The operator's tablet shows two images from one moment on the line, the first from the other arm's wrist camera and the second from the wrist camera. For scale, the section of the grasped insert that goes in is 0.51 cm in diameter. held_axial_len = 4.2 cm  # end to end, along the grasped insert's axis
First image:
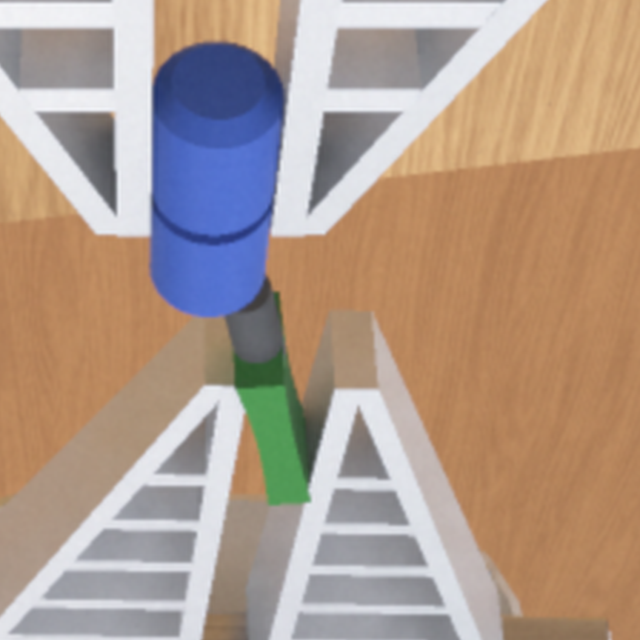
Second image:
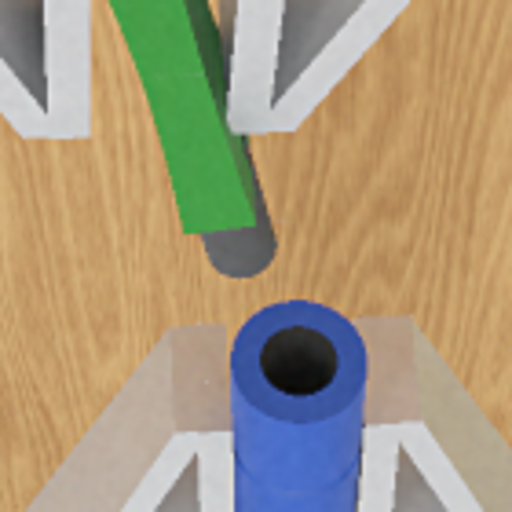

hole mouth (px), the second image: (298, 360)
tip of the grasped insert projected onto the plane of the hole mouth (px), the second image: (242, 318)
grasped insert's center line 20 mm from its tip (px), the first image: (267, 378)
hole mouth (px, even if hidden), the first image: (207, 266)
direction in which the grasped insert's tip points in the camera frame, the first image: [-0.16, -0.53, -0.83]
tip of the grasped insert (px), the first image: (244, 289)
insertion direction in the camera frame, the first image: [0.00, -0.57, -0.82]
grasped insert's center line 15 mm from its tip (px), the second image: (204, 132)
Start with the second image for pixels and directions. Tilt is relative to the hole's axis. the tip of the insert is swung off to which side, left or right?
right
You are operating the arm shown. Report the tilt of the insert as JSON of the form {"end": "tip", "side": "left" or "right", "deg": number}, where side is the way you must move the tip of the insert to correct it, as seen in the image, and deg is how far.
{"end": "tip", "side": "left", "deg": 9}
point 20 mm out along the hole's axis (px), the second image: (304, 224)
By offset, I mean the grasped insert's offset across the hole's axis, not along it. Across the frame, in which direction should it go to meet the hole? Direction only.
right
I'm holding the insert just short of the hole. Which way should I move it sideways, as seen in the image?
Right.
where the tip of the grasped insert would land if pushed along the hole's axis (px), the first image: (250, 230)
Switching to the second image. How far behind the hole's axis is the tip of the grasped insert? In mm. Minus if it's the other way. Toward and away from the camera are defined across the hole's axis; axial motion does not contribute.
3.3
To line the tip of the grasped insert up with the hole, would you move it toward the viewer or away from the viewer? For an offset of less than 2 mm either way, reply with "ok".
toward
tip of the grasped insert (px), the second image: (242, 249)
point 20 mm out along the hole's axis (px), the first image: (200, 372)
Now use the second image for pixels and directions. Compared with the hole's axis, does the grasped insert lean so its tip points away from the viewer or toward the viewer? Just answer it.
toward
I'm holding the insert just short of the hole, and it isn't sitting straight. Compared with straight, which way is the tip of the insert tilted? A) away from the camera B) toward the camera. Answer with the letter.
B
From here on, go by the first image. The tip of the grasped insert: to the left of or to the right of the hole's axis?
right
